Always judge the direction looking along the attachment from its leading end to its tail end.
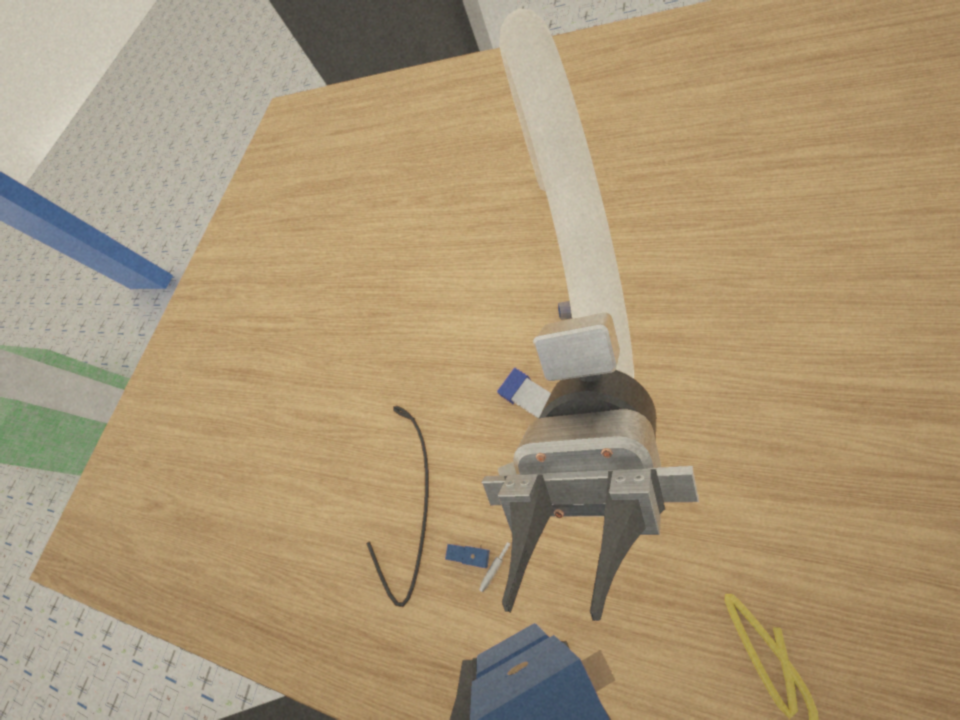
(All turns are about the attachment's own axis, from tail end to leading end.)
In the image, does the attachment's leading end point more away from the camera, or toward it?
Away

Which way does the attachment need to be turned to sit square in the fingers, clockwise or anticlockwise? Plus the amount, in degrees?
Anticlockwise, 25°
